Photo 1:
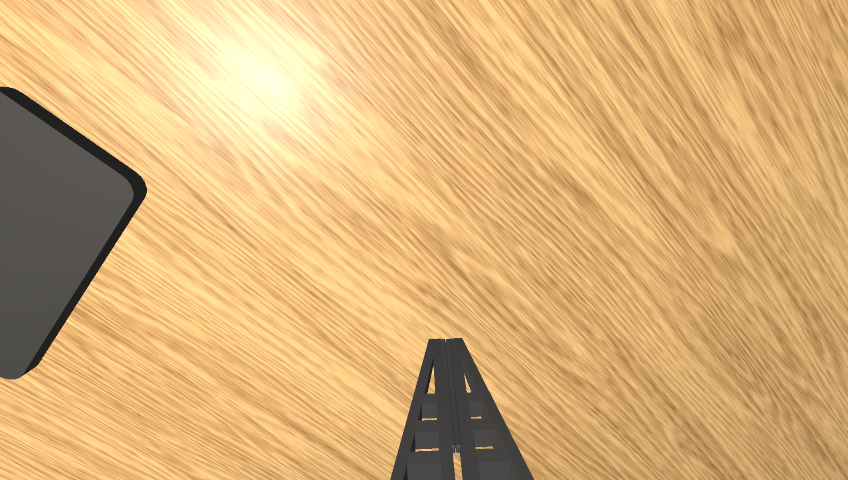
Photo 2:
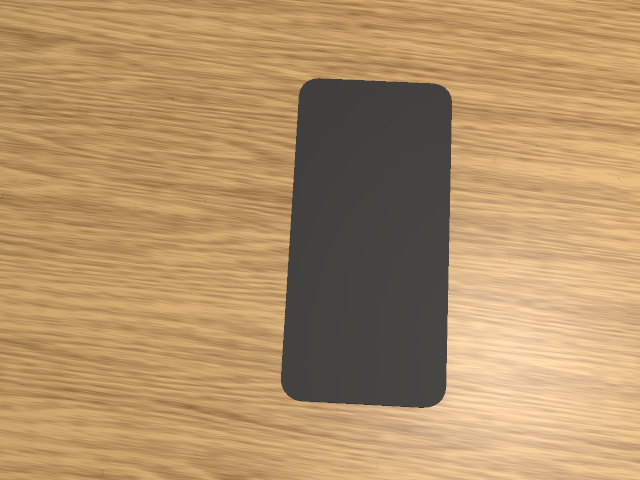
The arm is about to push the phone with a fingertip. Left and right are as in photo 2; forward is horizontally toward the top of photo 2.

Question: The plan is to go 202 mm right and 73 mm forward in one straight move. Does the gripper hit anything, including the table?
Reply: No.
